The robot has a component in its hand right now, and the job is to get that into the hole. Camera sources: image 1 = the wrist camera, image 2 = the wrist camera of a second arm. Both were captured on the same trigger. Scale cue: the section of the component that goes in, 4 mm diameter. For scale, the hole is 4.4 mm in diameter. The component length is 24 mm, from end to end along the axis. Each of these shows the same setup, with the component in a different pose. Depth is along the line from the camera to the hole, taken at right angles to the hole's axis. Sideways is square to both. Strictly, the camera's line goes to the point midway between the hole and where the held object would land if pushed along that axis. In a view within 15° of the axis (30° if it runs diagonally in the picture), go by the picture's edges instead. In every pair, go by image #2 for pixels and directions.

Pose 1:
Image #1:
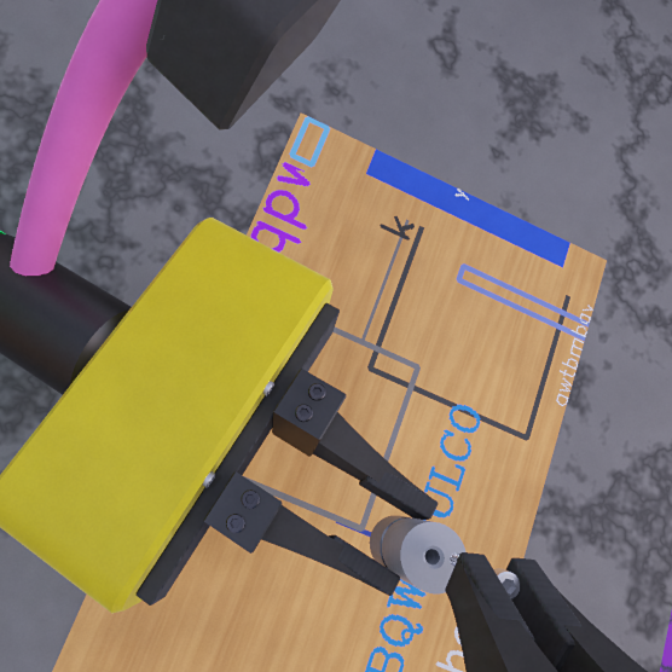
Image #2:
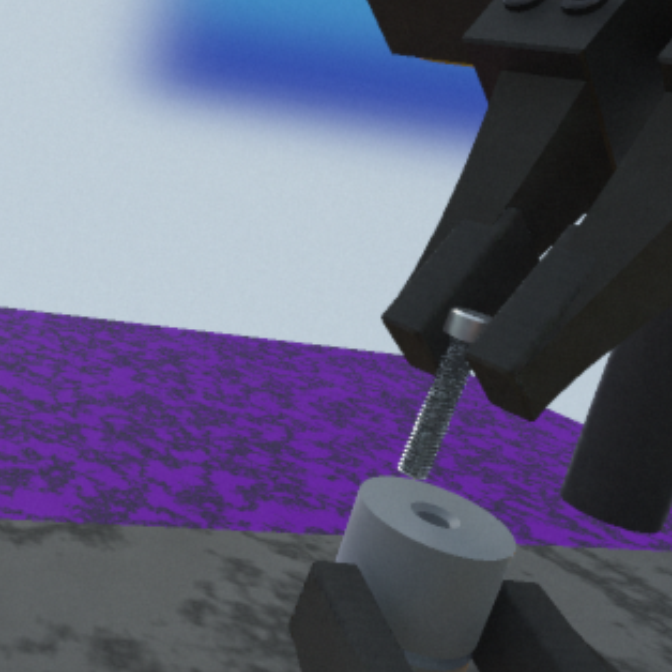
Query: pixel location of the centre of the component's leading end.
[411, 473]
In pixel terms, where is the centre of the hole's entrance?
[435, 515]

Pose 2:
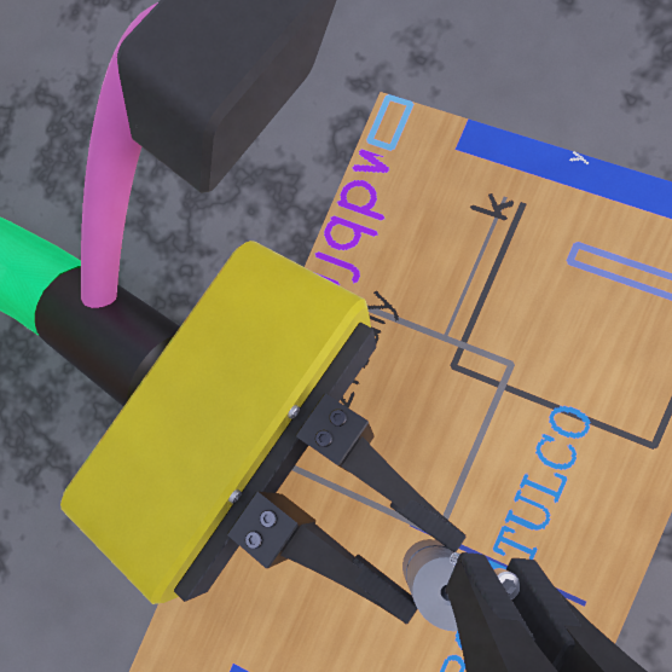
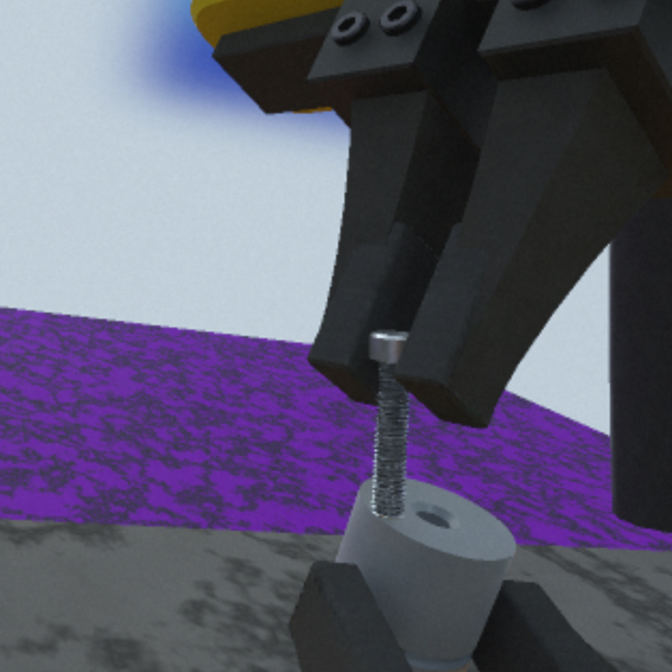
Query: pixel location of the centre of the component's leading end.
[387, 514]
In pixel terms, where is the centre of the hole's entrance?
[435, 515]

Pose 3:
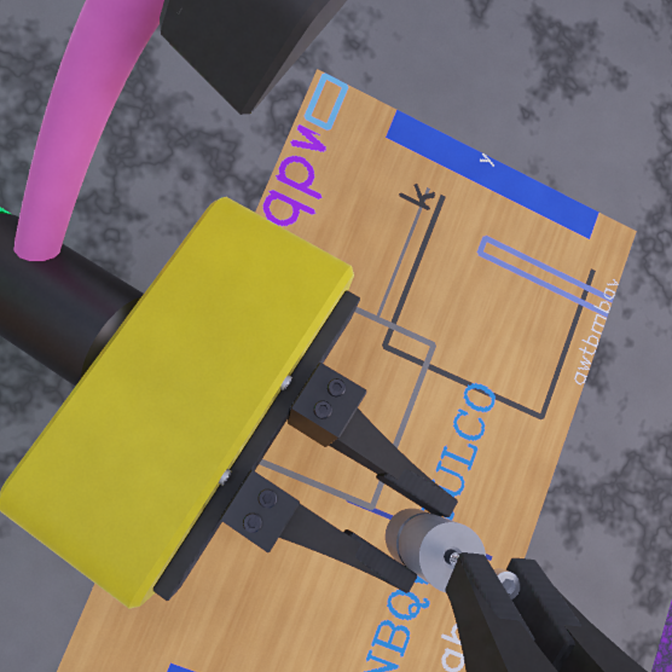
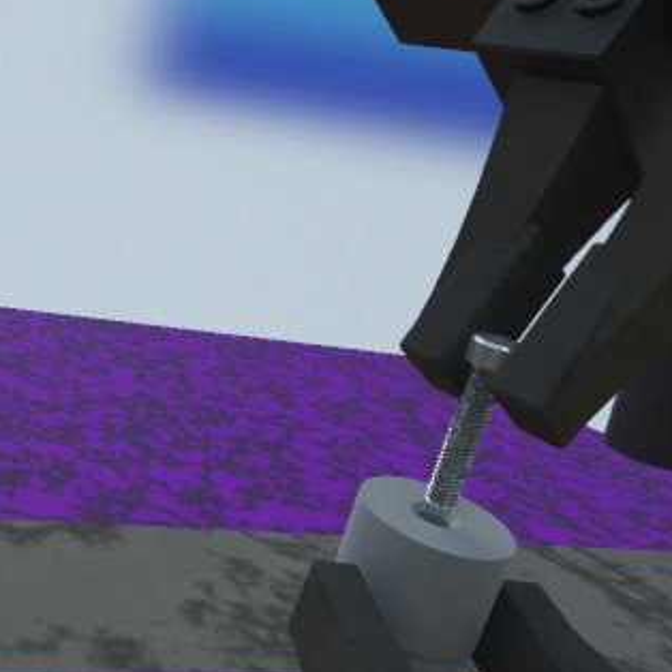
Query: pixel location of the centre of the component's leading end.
[439, 502]
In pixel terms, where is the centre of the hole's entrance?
[435, 515]
